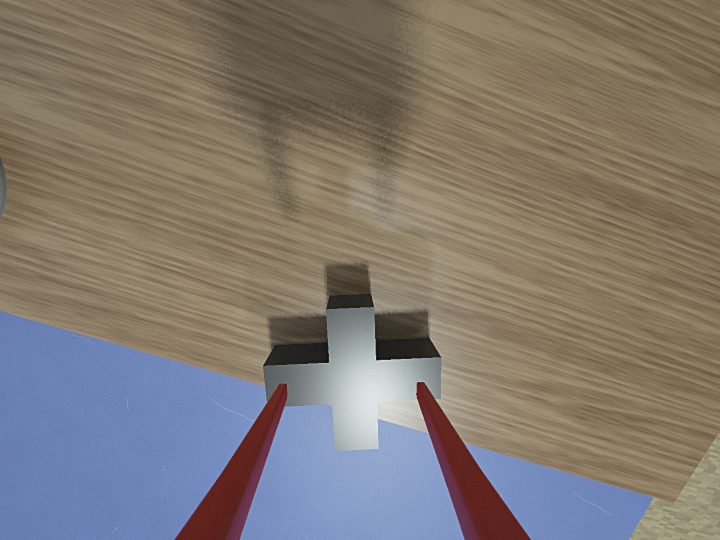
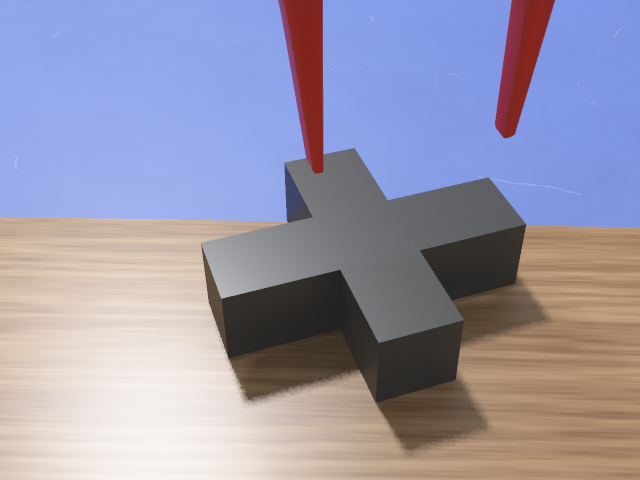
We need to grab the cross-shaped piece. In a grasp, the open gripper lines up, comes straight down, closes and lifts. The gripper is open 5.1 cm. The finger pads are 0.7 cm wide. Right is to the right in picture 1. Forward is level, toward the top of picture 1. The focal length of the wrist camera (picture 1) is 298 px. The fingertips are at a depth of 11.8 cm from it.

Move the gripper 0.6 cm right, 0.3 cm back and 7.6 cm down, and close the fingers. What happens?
It's held firmly, and lifts cleanly.

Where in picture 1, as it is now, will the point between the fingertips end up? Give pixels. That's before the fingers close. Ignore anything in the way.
[361, 324]
